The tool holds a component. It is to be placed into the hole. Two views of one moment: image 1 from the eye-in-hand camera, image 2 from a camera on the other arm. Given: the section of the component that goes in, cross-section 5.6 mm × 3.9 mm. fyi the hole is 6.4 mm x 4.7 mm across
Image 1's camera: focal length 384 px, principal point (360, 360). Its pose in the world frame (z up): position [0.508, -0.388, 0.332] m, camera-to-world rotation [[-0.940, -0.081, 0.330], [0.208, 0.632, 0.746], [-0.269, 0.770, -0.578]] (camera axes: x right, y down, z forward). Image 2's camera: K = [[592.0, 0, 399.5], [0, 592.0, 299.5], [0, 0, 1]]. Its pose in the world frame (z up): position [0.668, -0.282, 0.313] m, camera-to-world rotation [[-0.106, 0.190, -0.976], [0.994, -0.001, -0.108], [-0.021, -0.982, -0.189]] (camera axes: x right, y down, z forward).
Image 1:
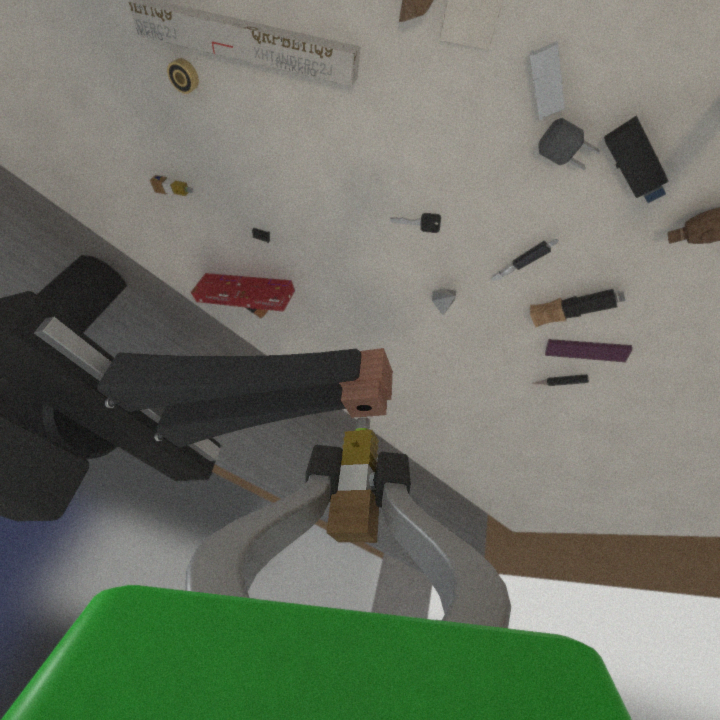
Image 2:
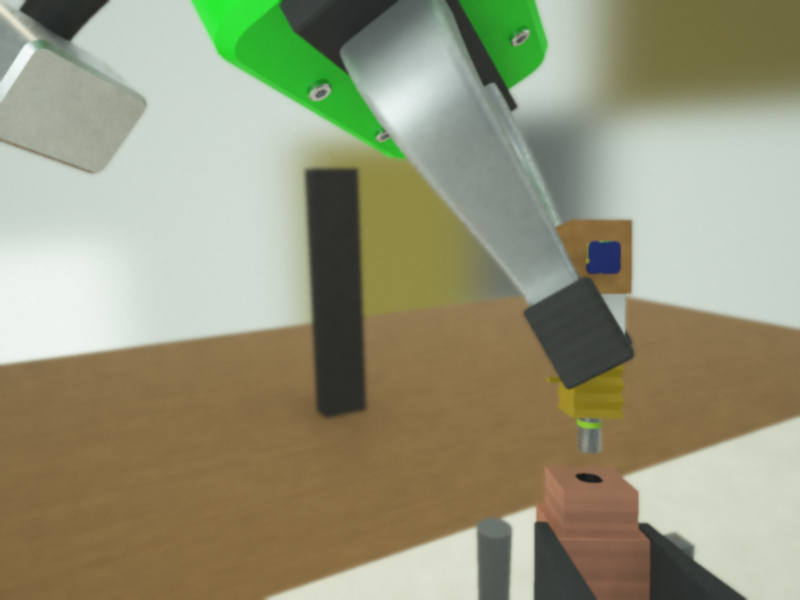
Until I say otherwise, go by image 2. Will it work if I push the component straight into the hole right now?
Yes. It's lined up and straight, so slide it straight in.
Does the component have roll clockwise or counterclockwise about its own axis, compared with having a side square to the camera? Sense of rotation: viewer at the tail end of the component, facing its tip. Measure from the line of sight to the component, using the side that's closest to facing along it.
counterclockwise
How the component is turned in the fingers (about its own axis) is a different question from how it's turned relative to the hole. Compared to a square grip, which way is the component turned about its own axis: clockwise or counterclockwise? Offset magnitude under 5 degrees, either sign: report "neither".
counterclockwise
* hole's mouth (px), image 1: (364, 408)
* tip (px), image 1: (363, 419)
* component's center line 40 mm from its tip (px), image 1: (353, 524)
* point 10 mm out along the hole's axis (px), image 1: (362, 429)
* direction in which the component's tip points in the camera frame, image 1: [0.09, -0.78, 0.62]
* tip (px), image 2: (588, 449)
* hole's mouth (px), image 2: (588, 478)
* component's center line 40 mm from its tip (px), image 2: (590, 245)
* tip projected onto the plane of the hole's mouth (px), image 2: (588, 477)
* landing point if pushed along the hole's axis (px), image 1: (364, 408)
